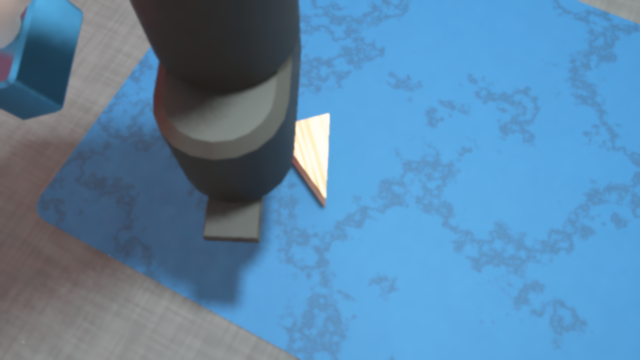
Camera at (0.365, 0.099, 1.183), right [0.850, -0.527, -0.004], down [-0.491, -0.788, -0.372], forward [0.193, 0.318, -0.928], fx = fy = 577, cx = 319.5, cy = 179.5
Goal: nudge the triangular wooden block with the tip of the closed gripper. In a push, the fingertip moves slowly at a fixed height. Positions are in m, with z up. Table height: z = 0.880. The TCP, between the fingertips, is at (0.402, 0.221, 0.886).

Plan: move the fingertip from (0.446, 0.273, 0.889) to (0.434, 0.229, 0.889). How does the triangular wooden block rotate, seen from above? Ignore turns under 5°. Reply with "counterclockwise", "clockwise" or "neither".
neither
